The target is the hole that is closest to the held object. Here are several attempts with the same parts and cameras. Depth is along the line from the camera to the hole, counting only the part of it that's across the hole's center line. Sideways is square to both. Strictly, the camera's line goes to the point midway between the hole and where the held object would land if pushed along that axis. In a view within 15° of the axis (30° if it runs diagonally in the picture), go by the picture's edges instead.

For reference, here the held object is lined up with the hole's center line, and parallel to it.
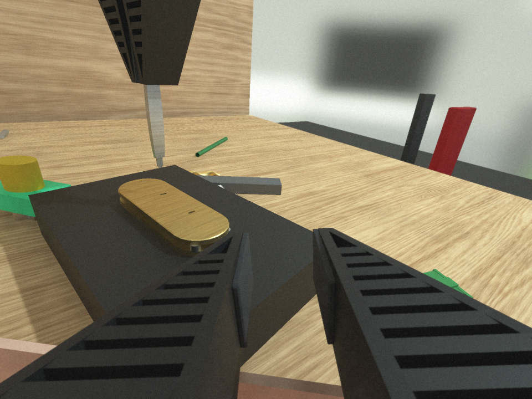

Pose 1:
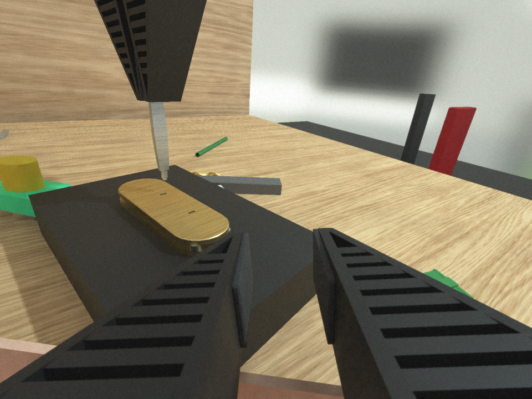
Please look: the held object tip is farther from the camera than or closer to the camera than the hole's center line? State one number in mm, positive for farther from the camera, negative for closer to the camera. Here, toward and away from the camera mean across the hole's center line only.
2.5
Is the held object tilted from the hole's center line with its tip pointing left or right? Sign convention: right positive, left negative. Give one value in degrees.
1
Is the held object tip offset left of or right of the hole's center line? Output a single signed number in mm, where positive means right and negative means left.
1.9
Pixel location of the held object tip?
(165,179)
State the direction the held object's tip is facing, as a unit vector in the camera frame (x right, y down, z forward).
[-0.04, 0.92, 0.39]
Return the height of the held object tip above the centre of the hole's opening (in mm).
8.2 mm

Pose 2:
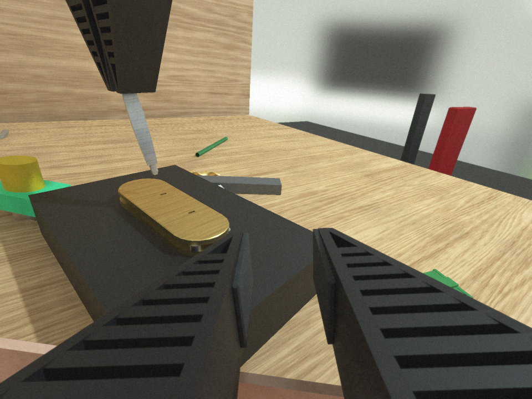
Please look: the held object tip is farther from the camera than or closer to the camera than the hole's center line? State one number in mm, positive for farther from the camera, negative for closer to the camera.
-1.0
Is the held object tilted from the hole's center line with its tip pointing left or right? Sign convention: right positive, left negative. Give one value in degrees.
11
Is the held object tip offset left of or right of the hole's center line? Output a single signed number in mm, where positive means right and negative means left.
-2.9
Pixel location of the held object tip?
(155,174)
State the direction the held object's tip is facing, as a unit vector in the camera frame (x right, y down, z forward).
[0.15, 0.91, 0.39]
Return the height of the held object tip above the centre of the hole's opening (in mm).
13.3 mm

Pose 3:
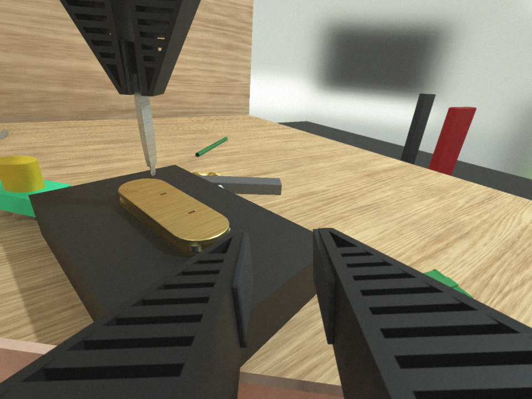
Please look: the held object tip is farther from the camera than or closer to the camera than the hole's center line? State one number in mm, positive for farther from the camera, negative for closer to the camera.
2.6
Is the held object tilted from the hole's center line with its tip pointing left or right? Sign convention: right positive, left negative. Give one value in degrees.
2
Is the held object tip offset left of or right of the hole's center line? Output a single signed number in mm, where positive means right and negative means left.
-4.1
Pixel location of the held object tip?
(153,175)
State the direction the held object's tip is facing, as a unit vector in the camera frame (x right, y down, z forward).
[-0.06, 0.88, 0.47]
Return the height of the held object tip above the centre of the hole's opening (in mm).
11.6 mm

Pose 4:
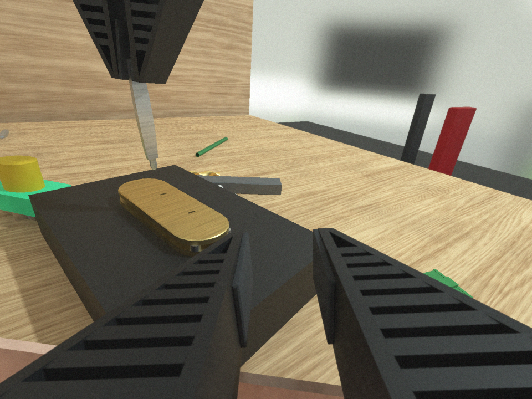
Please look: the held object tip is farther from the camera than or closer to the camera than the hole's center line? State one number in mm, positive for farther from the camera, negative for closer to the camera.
-6.1
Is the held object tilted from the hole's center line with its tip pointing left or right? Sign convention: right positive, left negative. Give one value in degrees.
4
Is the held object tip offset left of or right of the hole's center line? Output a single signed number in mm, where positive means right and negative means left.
-3.2
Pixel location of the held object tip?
(154,169)
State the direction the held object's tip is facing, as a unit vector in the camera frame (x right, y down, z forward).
[-0.02, 0.88, 0.47]
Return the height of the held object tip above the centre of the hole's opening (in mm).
18.2 mm
